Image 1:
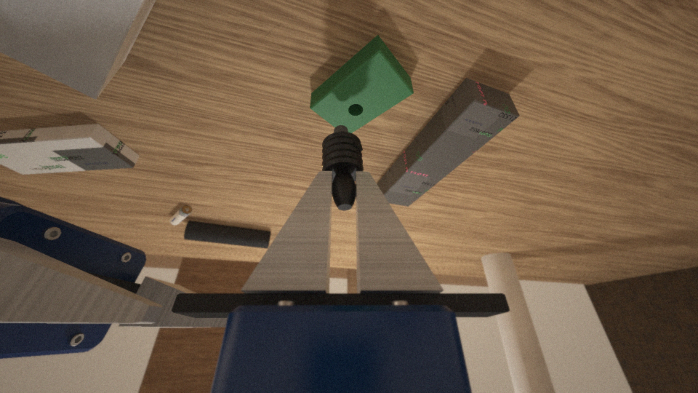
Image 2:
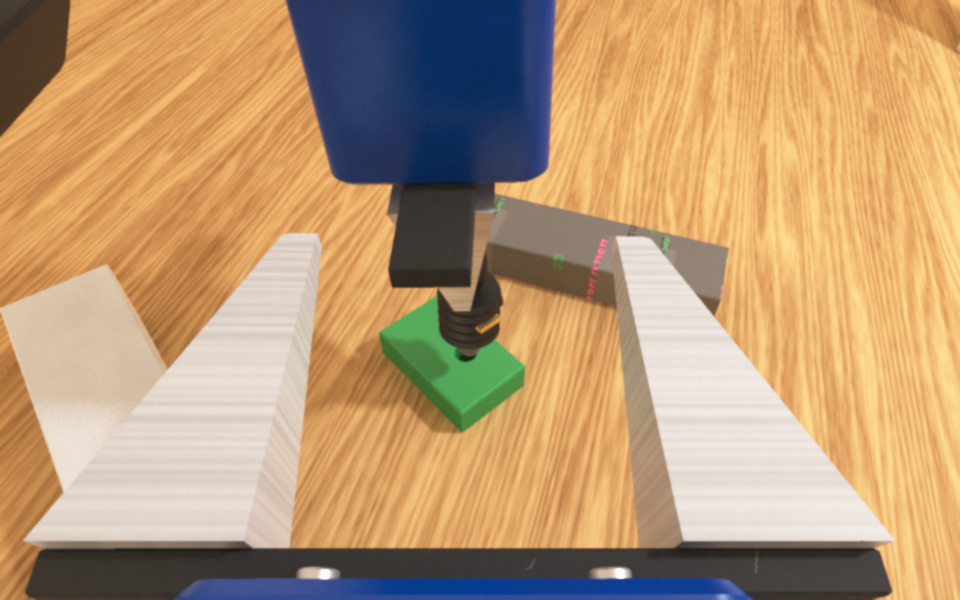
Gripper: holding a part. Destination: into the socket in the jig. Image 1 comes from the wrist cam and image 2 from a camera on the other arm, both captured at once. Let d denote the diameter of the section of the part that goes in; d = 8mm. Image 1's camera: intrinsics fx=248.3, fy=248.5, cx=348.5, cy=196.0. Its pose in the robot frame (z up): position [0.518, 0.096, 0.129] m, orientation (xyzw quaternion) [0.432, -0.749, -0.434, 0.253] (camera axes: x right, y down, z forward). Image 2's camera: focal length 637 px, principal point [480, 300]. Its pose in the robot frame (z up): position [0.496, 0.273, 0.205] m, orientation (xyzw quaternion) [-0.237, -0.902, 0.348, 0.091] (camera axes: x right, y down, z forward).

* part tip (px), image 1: [340, 130]
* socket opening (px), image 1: [355, 110]
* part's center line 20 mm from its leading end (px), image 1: [342, 158]
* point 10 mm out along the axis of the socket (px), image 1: [355, 122]
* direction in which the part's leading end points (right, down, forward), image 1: [-0.05, -0.87, 0.49]
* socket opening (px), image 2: [465, 352]
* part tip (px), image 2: [469, 347]
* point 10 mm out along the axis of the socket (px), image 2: [465, 336]
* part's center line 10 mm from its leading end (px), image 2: [469, 328]
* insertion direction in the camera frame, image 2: [0.00, 0.67, 0.74]
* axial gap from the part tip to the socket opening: 0.0140 m
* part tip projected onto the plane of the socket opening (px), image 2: [470, 371]
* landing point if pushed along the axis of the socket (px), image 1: [341, 112]

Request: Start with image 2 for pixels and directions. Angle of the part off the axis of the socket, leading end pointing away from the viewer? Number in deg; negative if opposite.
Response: -3

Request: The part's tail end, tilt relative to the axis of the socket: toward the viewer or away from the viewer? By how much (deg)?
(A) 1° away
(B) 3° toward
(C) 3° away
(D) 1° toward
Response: C

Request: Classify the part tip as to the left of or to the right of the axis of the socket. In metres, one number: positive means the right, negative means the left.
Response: 0.0015

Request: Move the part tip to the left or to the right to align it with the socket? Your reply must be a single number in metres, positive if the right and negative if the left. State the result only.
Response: -0.0015

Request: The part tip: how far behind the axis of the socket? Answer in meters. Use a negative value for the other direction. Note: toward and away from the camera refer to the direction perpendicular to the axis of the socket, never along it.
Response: -0.0085

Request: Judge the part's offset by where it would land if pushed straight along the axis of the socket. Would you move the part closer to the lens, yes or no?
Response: No

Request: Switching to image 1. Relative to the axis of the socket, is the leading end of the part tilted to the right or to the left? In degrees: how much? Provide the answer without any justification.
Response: left, 3°
